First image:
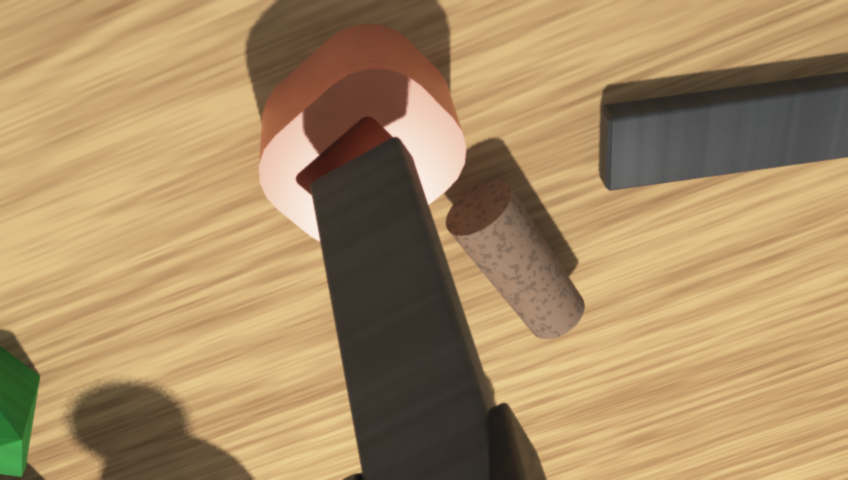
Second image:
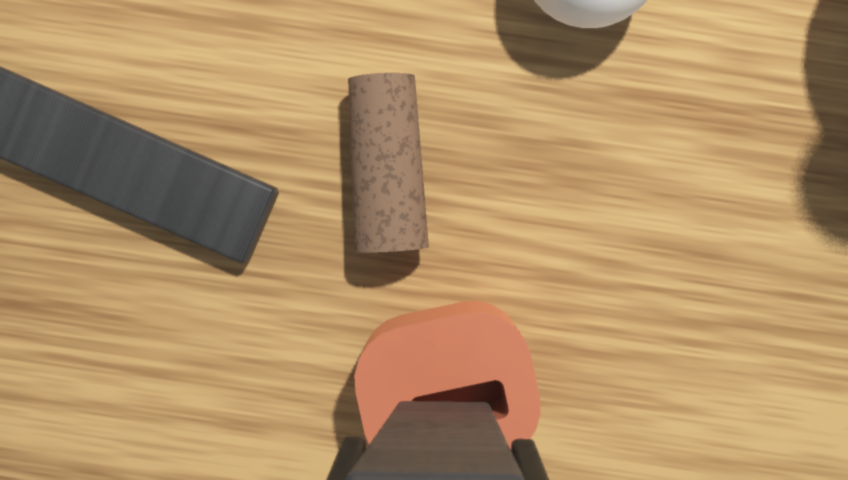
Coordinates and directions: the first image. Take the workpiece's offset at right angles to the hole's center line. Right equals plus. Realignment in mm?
-2.8 mm
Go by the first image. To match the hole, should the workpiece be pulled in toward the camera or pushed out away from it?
Pushed out
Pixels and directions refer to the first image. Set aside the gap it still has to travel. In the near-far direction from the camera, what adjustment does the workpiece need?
Move it farther from the camera.
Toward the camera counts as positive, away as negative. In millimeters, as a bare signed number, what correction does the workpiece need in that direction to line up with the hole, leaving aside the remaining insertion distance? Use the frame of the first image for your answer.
-2.0
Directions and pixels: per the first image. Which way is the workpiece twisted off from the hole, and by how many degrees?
Clockwise, 13°
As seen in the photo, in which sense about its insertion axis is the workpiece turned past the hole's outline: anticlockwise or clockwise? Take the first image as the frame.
clockwise
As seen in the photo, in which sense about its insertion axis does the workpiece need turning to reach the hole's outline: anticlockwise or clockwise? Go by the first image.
anticlockwise
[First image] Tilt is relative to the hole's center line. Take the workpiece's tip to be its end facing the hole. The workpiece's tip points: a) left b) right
a
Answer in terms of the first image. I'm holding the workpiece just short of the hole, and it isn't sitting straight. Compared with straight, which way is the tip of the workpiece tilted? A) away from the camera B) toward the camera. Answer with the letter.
B
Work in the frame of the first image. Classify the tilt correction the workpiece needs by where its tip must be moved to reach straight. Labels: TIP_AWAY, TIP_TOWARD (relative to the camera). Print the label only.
TIP_AWAY
